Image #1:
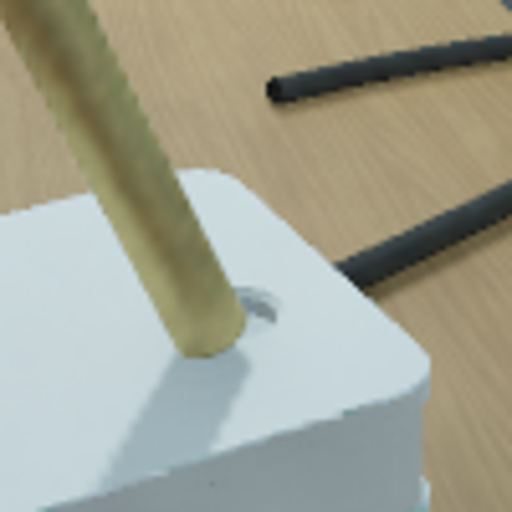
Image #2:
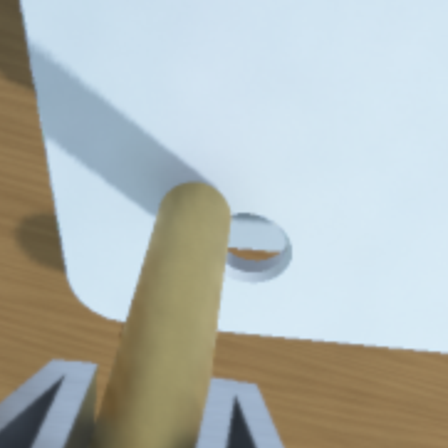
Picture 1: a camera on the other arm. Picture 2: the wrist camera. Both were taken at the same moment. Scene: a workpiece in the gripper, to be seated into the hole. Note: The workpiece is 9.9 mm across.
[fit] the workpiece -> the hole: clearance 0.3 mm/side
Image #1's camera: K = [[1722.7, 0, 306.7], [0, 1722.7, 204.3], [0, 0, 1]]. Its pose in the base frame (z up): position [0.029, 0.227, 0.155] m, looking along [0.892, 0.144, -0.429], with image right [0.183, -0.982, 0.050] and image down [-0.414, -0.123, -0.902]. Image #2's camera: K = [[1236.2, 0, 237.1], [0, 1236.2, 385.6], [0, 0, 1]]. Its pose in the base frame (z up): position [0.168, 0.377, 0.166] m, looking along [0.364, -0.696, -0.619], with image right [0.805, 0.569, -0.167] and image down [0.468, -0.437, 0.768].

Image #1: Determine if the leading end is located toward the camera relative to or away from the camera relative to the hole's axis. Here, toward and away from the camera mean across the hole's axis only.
Toward

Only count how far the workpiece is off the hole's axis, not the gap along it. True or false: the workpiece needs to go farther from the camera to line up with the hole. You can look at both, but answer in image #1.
True

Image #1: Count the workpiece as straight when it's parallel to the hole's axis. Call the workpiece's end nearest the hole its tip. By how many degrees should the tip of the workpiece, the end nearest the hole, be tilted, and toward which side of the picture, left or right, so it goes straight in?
20.3° to the left

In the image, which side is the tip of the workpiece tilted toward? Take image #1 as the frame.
Right
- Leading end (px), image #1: (214,338)
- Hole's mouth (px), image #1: (237,311)
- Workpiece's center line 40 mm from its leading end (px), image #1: (77,72)
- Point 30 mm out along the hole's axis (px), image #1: (225,103)
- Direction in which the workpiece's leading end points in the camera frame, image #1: [0.37, 0.81, 0.46]
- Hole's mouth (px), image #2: (247,248)
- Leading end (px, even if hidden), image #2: (195,214)
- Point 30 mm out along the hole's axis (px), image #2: (206,402)
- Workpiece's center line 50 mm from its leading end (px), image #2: (160,380)
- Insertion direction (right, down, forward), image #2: [0.17, -0.71, 0.69]
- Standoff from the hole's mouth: 1.5 mm
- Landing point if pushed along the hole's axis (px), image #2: (197,208)
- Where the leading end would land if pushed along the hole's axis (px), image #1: (215,348)
